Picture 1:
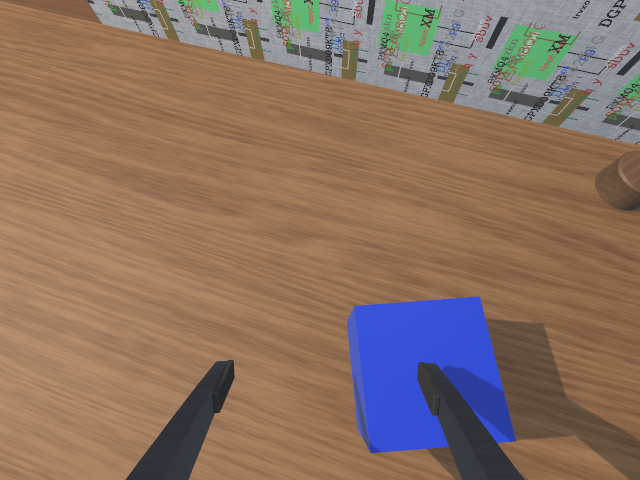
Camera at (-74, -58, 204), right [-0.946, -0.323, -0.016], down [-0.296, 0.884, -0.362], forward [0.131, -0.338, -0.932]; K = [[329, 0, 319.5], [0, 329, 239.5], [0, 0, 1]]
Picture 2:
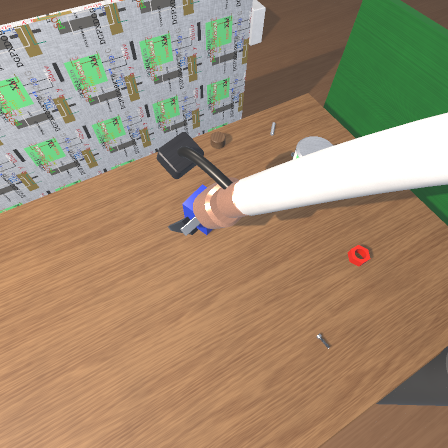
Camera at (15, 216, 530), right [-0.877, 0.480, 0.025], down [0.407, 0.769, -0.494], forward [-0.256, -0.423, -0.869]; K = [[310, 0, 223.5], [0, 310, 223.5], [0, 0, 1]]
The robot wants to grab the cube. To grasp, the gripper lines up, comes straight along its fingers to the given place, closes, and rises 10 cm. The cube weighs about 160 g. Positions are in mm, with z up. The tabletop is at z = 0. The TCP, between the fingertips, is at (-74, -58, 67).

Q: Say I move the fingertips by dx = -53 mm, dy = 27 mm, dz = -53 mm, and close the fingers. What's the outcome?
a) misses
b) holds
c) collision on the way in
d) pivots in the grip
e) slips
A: a

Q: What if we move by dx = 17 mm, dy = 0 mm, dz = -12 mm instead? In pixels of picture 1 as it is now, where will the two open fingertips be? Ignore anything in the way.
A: (205, 354) and (371, 356)

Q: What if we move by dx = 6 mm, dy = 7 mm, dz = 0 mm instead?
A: (212, 381) and (397, 383)
